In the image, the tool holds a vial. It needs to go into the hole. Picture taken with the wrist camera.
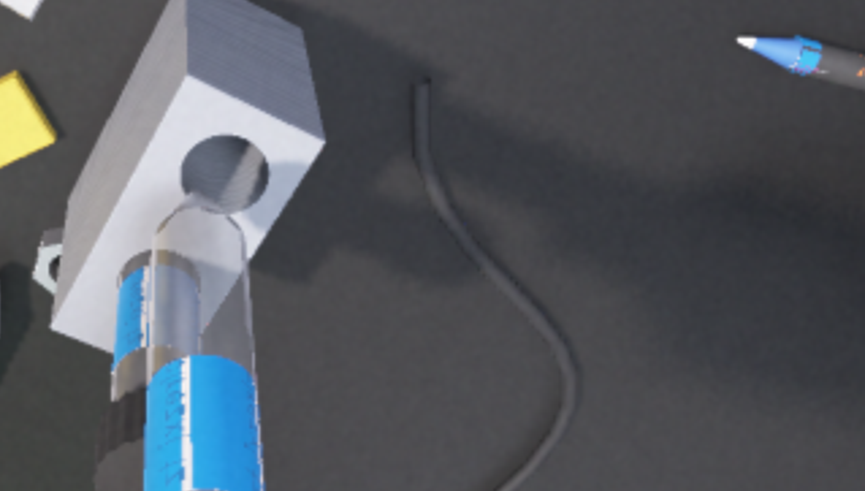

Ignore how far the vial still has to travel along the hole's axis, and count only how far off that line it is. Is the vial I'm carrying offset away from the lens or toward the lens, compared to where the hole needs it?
It's offset toward the lens.

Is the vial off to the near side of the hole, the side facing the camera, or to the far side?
near

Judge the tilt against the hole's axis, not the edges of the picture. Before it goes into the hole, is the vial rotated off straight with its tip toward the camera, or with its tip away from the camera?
It's rotated with its tip toward the camera.

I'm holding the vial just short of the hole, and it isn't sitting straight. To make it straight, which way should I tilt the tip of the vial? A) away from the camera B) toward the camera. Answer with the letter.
A

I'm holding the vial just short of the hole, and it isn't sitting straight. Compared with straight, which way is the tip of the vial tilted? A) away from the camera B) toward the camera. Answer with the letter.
B

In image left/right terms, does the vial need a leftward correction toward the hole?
No
